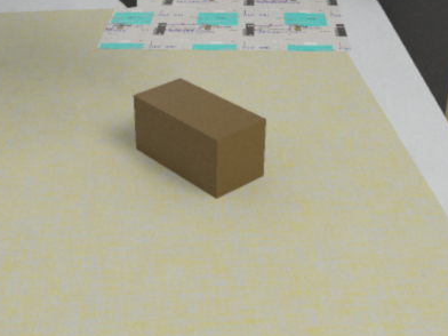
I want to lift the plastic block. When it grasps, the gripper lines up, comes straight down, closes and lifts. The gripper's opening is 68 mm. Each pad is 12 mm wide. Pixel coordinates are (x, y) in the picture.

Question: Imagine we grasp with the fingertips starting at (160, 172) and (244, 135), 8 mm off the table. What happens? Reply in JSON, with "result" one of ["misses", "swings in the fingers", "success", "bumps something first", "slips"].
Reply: {"result": "success"}
